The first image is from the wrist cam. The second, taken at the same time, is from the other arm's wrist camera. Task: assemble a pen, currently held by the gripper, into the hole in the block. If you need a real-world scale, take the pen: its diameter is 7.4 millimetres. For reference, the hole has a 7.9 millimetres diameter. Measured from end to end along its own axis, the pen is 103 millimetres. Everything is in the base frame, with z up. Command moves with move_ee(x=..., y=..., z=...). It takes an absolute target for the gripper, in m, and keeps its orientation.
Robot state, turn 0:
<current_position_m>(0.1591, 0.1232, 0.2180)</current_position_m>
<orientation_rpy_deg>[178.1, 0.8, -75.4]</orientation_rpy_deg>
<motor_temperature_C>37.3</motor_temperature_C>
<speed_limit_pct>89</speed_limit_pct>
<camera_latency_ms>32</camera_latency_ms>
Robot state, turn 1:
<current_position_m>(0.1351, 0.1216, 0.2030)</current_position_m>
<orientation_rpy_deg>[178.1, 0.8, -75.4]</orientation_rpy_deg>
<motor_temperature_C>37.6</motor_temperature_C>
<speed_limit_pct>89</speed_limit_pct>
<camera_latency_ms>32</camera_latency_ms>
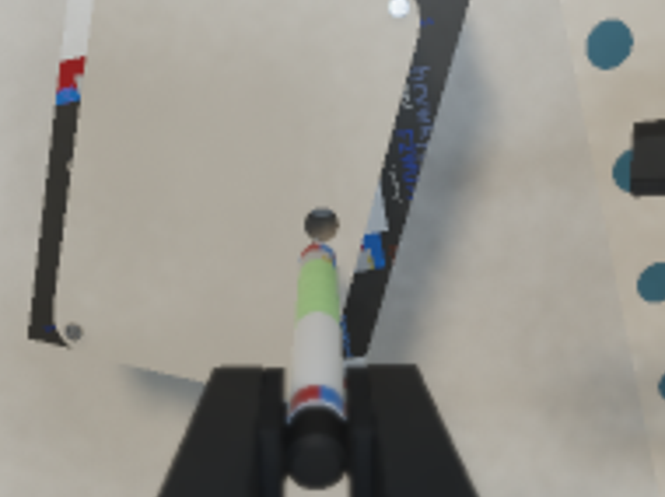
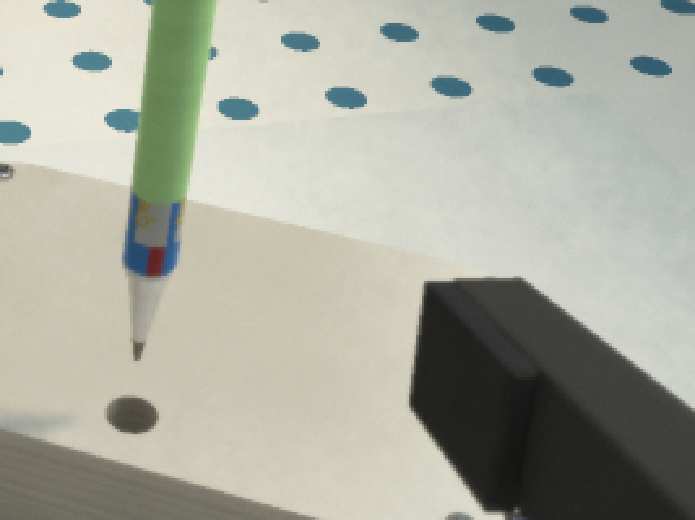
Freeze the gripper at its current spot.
move_ee(x=0.1351, y=0.1216, z=0.2030)
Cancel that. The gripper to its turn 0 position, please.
move_ee(x=0.1591, y=0.1232, z=0.2180)
